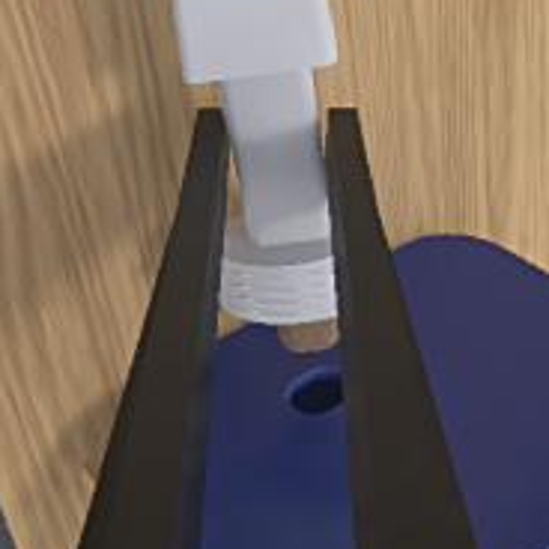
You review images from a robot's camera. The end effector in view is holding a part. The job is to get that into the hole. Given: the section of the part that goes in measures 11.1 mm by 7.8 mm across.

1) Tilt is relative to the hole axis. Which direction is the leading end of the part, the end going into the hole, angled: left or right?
right

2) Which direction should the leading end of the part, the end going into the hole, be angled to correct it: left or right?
left

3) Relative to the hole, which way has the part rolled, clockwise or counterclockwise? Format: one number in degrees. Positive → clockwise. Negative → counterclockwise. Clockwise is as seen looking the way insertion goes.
38

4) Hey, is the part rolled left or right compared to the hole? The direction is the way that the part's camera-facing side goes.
left
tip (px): [310, 334]
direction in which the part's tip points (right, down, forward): [0.15, 0.86, 0.49]
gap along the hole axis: 10.6 mm
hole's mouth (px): [320, 390]

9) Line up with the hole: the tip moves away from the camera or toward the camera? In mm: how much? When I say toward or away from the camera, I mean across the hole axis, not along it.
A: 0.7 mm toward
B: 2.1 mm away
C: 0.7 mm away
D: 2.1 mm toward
D

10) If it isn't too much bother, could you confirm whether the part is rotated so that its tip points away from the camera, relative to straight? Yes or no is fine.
Yes

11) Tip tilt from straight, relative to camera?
7° away from the camera.
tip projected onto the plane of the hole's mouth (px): [311, 381]
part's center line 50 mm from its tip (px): [267, 97]
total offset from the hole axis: 2.6 mm
